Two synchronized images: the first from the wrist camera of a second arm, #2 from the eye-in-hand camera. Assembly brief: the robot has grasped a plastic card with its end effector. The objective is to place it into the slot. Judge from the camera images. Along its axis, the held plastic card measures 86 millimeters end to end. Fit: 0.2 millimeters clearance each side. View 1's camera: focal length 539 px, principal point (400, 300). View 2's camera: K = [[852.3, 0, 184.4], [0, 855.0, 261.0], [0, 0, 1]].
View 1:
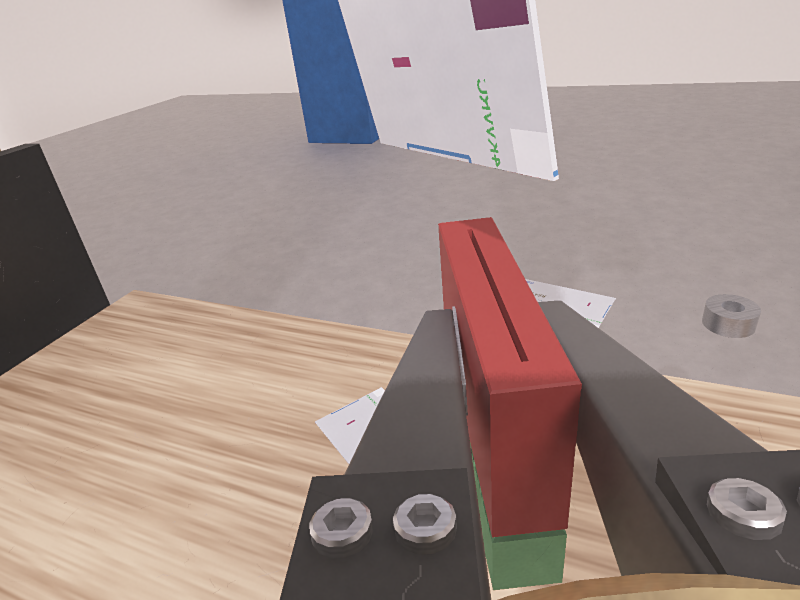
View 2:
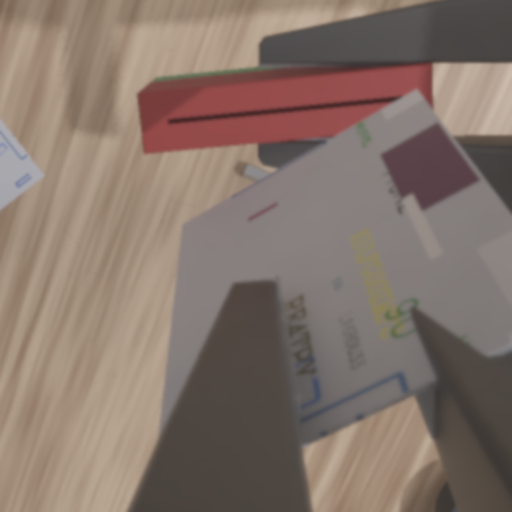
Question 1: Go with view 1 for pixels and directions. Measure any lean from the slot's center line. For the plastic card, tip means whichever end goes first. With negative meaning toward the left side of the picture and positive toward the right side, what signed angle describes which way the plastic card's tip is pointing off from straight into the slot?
+10°

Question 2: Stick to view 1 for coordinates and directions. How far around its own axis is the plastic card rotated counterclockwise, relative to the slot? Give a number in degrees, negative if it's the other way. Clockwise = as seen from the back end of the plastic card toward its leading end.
26

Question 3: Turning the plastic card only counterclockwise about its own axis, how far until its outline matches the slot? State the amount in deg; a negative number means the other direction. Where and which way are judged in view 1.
-26

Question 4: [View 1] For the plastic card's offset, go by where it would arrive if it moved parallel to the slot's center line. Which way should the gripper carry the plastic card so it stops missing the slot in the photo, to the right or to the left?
It should carry it to the right.

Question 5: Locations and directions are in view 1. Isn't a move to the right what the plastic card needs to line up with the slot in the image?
Yes

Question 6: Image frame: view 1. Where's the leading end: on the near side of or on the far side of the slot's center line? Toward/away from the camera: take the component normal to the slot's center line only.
Near side

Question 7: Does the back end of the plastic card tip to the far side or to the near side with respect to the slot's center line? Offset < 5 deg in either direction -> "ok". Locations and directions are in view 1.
ok

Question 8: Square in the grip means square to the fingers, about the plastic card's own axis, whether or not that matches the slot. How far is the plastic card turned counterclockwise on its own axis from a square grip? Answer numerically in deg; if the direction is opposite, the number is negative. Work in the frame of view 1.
27
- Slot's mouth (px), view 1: (491, 281)
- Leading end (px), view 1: (450, 157)
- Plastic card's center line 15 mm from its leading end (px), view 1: (430, 72)
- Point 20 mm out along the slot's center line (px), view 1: (490, 188)
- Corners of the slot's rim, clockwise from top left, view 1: (467, 231), (472, 230), (527, 357), (519, 358)
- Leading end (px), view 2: (295, 160)
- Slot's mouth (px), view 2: (284, 110)
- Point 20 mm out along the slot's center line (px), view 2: (290, 120)
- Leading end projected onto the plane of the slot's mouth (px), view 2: (287, 141)
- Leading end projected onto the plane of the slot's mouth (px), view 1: (456, 285)

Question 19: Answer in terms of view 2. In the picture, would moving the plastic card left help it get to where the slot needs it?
Yes

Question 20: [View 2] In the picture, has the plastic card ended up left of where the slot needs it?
No
